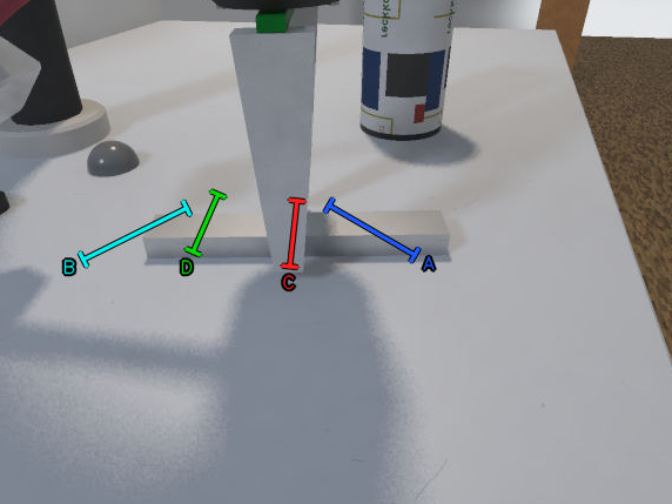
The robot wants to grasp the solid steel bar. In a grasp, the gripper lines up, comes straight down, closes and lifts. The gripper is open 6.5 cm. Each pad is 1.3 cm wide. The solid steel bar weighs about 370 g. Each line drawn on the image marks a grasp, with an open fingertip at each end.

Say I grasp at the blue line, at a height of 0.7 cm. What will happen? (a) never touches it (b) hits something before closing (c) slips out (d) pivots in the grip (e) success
d
